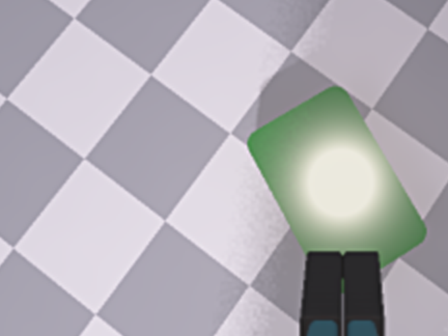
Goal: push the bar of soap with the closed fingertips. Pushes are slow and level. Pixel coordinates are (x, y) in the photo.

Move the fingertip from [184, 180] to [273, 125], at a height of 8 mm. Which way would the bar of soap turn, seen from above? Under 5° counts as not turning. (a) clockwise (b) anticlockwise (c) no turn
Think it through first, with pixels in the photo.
In the photo, it goes mostly right.
The center of mass is at [336, 186].
The push's line passes above the center of mass.
Pushing right, above the center of mass, turns it clockwise.
Answer: a
